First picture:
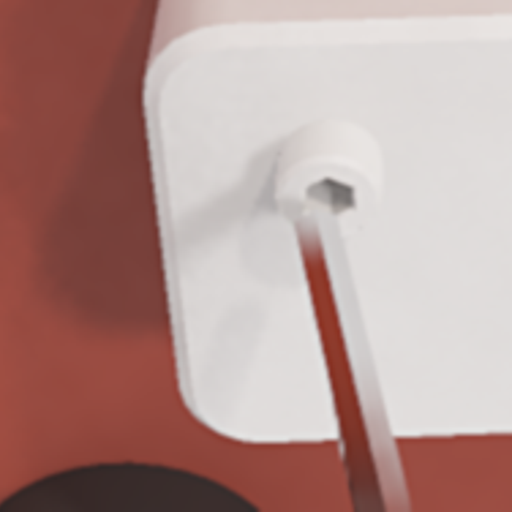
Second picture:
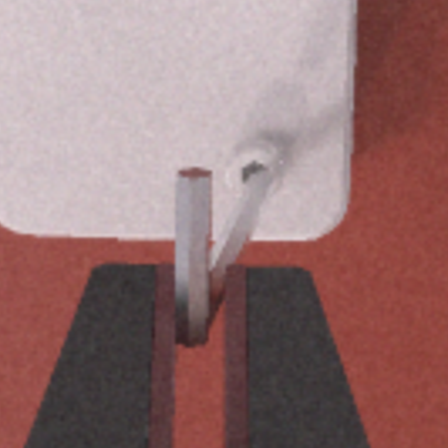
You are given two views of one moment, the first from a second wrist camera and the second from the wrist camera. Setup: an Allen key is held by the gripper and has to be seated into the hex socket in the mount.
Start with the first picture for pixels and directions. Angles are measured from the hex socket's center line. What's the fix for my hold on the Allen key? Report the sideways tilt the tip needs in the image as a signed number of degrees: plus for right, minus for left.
11°
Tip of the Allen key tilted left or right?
Left
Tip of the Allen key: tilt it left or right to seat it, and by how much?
Right by 11°
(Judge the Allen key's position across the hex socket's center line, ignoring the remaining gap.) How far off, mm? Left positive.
1 mm
